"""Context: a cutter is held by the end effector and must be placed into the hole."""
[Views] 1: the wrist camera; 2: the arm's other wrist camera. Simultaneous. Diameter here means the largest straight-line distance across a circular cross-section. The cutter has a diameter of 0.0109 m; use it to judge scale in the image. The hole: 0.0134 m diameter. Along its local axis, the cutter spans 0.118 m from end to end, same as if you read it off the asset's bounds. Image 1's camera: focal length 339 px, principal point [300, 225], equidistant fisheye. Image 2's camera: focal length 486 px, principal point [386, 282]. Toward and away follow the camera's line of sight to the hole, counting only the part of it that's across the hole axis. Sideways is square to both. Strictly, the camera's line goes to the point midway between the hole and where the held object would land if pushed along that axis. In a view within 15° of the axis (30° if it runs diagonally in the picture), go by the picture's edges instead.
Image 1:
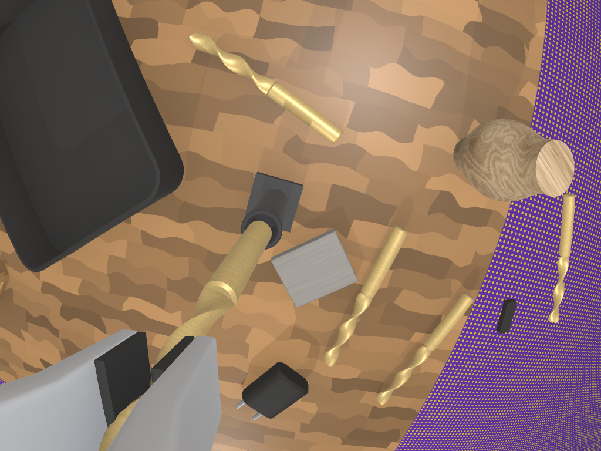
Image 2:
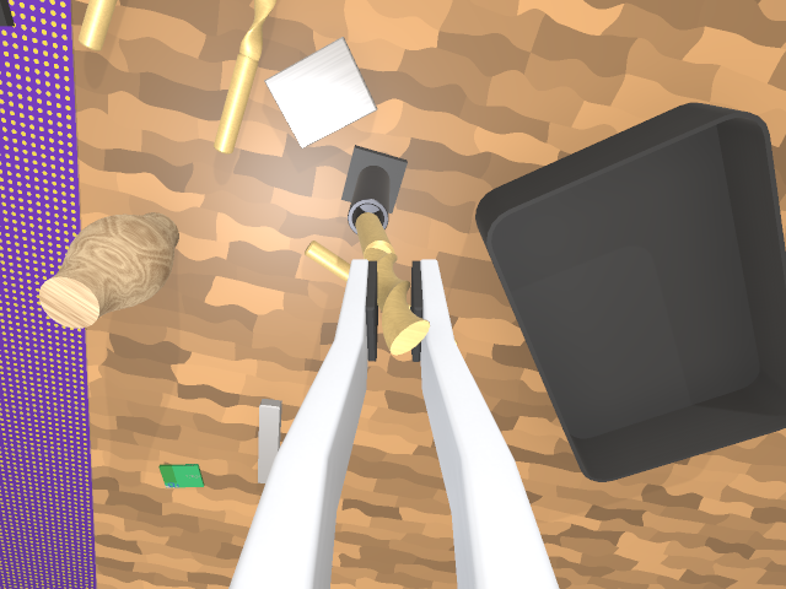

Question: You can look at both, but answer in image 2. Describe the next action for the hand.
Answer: Swing the cutter's tail end 6° left and 8° farther from the camera, pivoting on its leading end. Then slide it straight in.
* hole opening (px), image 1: [261, 230]
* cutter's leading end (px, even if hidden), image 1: [260, 231]
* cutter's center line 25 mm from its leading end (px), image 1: [243, 257]
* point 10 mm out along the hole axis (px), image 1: [258, 236]
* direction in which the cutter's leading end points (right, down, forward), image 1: [0.13, -0.36, 0.92]
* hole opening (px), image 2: [368, 218]
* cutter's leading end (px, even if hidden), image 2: [367, 224]
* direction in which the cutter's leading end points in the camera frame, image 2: [-0.11, -0.33, 0.94]
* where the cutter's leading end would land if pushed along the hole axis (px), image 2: [368, 220]
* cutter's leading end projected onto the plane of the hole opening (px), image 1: [261, 228]
